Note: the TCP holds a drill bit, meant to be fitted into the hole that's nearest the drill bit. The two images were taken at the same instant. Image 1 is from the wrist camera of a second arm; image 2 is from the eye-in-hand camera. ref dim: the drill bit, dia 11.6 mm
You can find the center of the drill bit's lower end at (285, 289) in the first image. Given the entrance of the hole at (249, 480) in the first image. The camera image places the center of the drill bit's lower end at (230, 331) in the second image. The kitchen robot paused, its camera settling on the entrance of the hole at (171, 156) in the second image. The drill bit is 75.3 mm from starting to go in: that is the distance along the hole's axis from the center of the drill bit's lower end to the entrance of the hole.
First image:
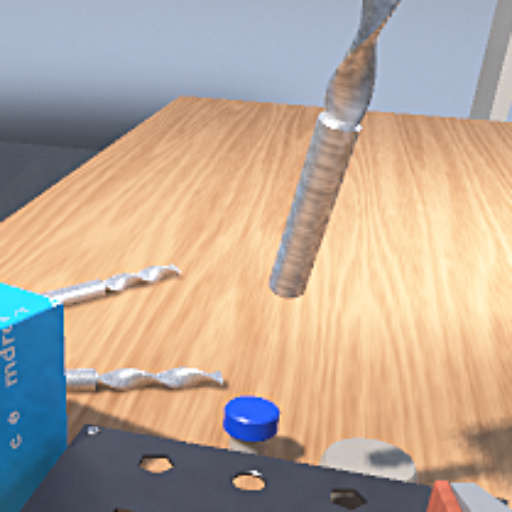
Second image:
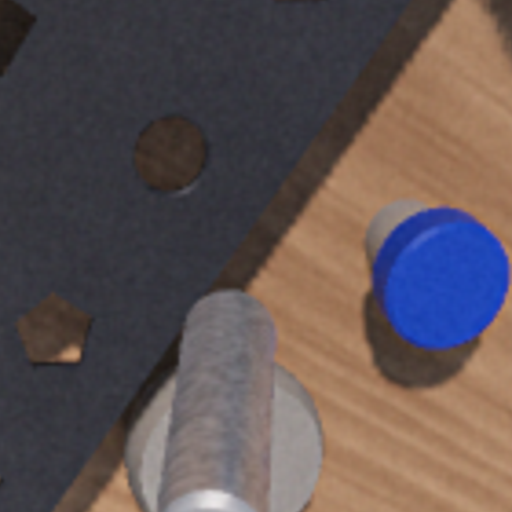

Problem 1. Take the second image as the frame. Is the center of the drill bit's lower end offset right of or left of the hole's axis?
left
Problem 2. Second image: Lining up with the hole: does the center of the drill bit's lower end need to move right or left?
right
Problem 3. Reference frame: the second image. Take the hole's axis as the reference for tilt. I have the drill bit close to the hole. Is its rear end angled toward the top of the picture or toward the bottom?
Bottom
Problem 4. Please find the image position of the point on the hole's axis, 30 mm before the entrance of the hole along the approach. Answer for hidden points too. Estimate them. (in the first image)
(258, 408)
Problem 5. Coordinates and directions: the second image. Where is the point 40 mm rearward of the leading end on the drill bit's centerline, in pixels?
(215, 485)
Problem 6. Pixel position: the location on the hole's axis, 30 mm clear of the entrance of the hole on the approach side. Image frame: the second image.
(210, 213)
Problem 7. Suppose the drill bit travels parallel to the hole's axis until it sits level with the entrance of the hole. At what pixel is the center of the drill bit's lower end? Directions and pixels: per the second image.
(128, 159)
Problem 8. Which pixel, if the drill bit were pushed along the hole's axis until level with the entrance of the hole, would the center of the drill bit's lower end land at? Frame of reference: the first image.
(258, 490)
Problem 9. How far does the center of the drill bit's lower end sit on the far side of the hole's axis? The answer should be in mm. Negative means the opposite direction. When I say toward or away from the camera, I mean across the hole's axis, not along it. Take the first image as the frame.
-6.2
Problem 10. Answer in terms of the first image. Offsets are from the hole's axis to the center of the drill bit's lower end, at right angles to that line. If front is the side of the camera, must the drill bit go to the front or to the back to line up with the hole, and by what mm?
To the back, 6.2 mm.
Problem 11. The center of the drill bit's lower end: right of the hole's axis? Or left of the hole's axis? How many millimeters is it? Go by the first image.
right, 3.7 mm
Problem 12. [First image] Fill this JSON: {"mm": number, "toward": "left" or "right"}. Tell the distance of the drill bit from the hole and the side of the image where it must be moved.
{"mm": 3.7, "toward": "left"}
